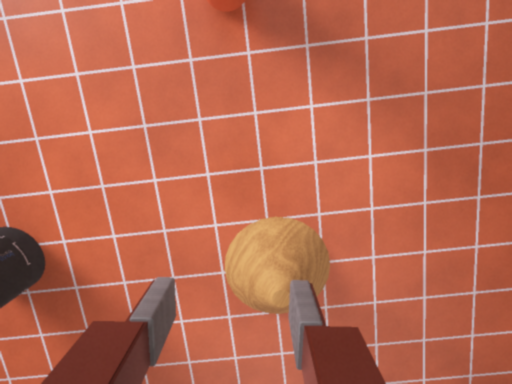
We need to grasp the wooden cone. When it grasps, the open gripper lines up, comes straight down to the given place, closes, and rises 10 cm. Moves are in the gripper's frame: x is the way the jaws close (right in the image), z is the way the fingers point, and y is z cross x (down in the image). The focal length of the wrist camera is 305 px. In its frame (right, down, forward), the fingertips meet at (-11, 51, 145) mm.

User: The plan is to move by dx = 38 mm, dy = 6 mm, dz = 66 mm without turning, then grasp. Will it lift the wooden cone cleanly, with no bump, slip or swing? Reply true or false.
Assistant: false

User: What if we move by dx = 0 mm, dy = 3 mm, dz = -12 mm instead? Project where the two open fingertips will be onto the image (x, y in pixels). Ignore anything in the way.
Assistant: (169, 318) and (291, 320)

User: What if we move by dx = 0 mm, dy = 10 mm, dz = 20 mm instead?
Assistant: (185, 294) and (284, 296)

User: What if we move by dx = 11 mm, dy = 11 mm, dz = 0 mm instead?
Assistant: (198, 319) and (310, 321)

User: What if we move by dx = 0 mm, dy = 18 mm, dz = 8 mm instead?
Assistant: (180, 321) and (286, 323)

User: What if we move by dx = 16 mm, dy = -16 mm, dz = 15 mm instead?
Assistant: (214, 254) and (319, 256)

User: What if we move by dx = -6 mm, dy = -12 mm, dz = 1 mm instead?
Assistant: (162, 273) and (277, 276)

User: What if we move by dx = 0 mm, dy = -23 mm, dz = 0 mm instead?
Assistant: (174, 253) and (291, 256)

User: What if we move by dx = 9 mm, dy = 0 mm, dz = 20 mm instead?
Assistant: (201, 277) and (301, 279)
